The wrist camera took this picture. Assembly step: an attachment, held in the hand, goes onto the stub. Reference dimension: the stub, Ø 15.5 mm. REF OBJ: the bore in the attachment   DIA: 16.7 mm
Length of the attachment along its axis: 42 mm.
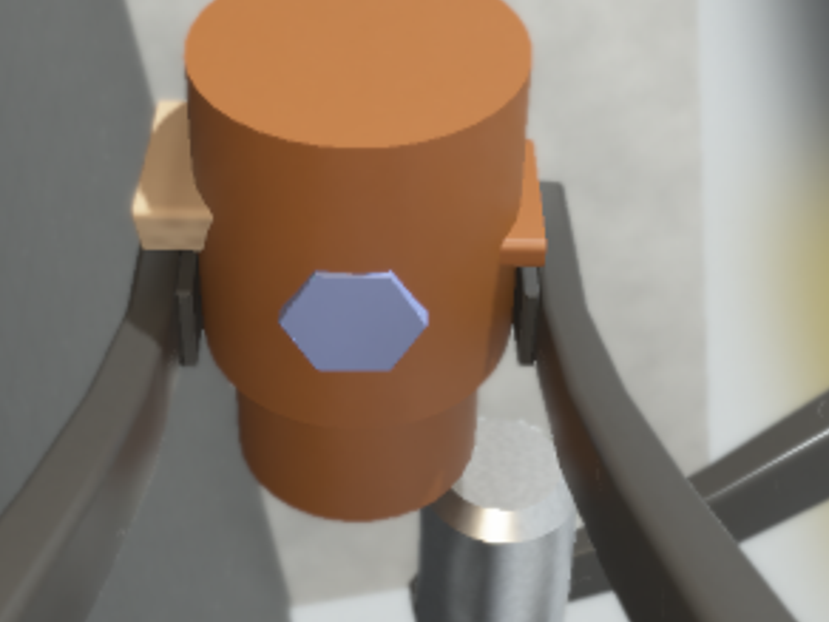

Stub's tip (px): (501, 463)
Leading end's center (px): (357, 428)
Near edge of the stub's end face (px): (501, 510)
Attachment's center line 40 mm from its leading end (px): (358, 62)
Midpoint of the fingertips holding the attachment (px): (358, 204)
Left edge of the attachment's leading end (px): (239, 422)
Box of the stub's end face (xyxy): [441, 419, 560, 510]
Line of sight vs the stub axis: 42°
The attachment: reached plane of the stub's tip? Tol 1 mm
No
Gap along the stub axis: 9 mm
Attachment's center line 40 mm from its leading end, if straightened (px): (358, 58)
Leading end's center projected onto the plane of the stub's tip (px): (357, 494)
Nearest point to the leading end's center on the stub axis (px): (506, 398)
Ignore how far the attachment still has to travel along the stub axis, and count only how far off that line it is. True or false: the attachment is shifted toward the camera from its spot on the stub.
True
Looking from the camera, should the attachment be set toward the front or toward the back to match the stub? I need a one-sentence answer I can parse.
It should be set toward the back.
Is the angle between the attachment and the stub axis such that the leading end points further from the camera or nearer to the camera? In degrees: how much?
Further, 1°
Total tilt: 1°
